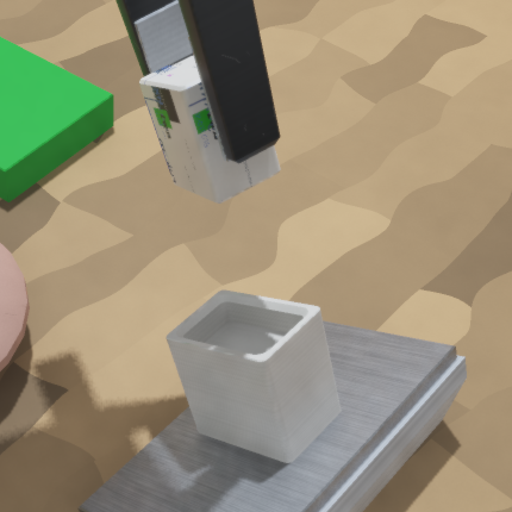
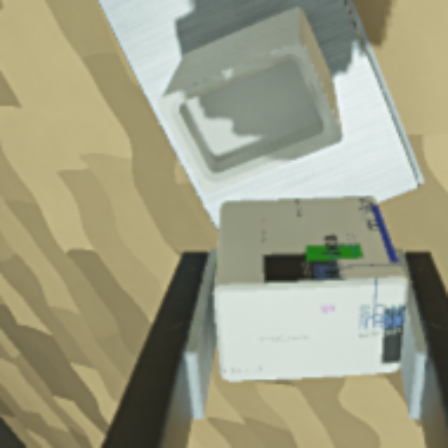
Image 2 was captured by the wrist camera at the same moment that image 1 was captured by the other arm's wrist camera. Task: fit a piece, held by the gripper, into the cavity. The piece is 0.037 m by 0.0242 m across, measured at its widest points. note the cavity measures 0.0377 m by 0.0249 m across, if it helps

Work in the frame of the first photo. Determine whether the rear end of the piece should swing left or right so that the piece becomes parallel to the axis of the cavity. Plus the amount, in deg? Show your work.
Leading end at (225, 179)
30 mm back along its center line: (197, 89)
If it were straight, that would be at (202, 89)
The difference has a component of 4.3 px left
At about 3.26 px/mm, that's 4.3 / 3.26 = 1.3 mm
Its rear end leans asin(1.3 / 30) = 2° that way, so its leading end points right
Answer: Right, 2°

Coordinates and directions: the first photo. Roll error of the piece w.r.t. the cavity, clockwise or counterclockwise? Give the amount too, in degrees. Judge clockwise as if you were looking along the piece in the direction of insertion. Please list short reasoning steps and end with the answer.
Across its leading end, its midline runs from (196, 194) to (254, 164)
Matched to the cavity, that would run from (204, 195) to (246, 163)
So it's rolled about 23° clockwise
Answer: Clockwise, 23°

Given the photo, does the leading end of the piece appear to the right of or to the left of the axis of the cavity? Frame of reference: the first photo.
Right

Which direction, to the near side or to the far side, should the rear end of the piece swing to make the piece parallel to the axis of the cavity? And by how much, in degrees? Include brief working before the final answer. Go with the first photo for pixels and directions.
Leading end at (225, 179)
30 mm back along its center line: (197, 89)
If it were straight, that would be at (202, 89)
The difference has a component of 1.3 px to the far side
At about 0.91 px/mm, that's 1.3 / 0.91 = 1.4 mm
Its rear end leans asin(1.4 / 30) = 3° that way, so its leading end points to the near side
Answer: Near side, 3°

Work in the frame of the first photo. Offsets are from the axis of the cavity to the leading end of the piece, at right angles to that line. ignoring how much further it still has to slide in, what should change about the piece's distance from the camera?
make it closer

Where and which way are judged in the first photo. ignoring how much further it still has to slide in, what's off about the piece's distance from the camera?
it's too far

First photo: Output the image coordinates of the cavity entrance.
(240, 322)

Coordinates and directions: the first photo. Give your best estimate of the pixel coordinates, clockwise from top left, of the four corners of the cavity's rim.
(179, 332), (222, 296), (305, 311), (260, 352)

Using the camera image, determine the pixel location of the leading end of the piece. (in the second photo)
(299, 240)

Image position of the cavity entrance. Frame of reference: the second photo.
(251, 121)

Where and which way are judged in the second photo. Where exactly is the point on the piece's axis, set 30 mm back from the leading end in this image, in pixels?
(309, 314)

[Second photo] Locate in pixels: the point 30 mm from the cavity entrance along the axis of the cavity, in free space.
(244, 165)

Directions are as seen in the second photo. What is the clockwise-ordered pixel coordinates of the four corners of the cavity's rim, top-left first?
(174, 108), (294, 58), (327, 133), (211, 178)

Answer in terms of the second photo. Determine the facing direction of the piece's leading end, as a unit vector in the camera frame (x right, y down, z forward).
[-0.08, -0.35, 0.93]

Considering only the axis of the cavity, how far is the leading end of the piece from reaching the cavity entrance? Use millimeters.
44.1 mm

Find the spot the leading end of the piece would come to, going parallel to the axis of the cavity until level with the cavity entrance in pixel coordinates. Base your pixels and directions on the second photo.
(297, 162)

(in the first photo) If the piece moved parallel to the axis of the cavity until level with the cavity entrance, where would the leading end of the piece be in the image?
(254, 292)
